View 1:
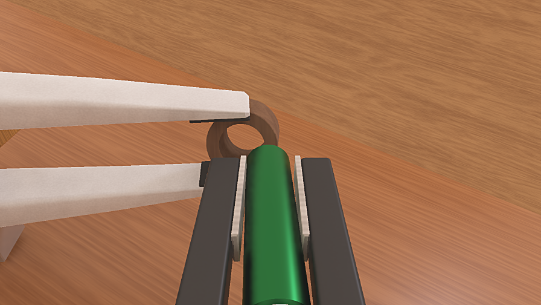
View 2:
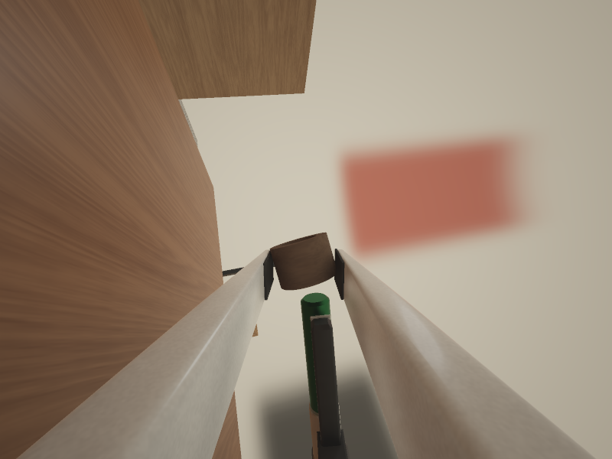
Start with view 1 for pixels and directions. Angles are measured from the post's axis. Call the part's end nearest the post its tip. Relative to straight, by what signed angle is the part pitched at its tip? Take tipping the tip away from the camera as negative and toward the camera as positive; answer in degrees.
+11°
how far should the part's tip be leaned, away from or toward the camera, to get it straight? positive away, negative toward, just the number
+11°
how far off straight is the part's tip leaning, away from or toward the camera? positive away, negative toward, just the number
-11°
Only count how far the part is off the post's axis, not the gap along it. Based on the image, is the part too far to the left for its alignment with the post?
Yes
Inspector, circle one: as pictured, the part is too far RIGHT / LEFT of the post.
Left
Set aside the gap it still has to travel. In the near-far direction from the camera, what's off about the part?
It's too far from the camera.
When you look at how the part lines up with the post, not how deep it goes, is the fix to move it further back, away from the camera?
No
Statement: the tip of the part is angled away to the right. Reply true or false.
false
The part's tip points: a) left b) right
a
